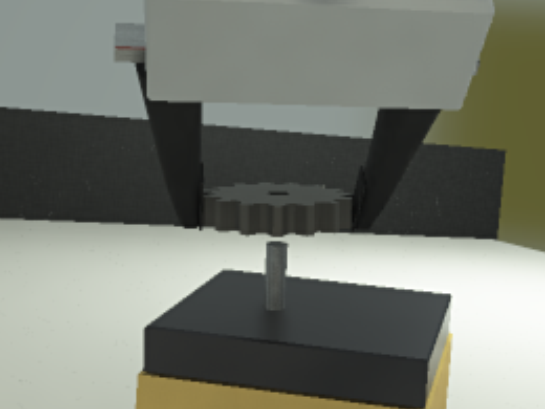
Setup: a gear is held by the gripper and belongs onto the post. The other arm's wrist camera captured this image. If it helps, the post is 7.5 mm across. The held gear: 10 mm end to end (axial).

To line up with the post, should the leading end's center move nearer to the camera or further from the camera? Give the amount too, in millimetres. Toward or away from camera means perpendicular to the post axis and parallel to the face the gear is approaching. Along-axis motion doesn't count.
Unclear from this view: somewhere between 13.0 mm nearer and 0.0 mm. I'd look again from closer, or from another side.
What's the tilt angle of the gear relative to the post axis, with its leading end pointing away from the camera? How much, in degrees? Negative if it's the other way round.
-1.5
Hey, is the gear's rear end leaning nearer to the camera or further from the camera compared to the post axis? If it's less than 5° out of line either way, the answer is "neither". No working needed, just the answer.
neither
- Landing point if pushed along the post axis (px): (276, 242)
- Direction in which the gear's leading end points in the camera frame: [-0.03, 0.98, 0.17]
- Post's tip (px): (277, 243)
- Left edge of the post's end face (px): (266, 243)
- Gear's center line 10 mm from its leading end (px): (278, 193)
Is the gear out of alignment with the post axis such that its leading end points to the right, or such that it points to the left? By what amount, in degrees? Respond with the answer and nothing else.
Right, 1.7°
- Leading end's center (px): (277, 222)
